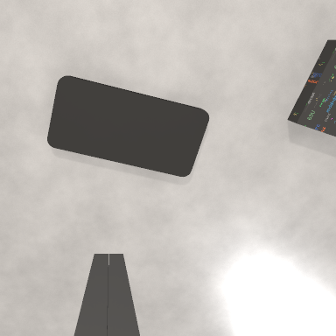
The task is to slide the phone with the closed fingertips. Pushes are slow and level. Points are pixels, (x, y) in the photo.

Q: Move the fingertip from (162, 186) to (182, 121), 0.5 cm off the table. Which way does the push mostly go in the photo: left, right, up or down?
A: up

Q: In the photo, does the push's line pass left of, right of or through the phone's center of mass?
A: Right of it

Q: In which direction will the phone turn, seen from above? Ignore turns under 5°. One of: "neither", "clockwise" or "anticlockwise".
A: anticlockwise
